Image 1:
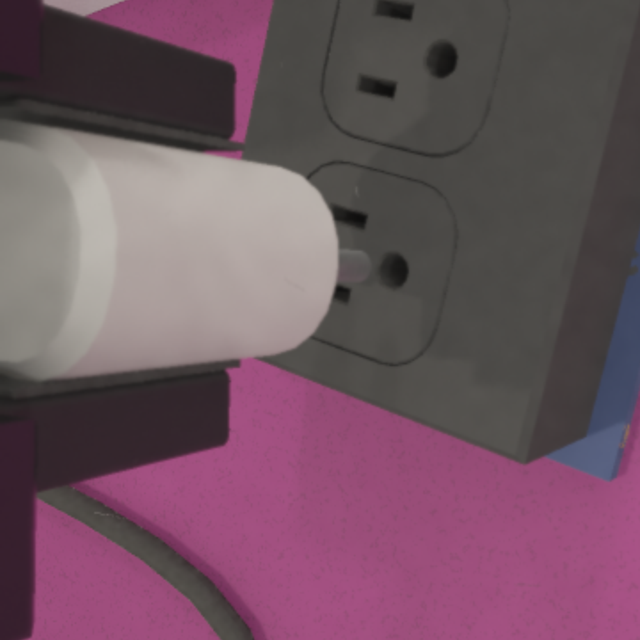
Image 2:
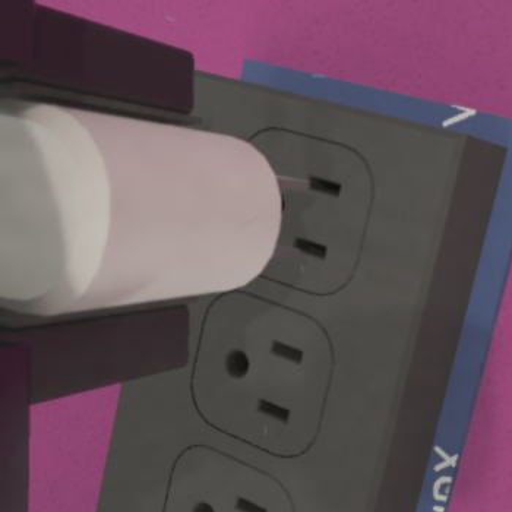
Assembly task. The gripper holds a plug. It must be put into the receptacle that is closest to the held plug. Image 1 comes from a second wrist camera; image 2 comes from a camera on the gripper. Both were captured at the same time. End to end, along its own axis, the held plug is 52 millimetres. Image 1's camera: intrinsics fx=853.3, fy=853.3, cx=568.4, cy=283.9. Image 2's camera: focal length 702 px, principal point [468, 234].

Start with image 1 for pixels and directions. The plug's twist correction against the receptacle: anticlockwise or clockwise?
The twist correction is clockwise.
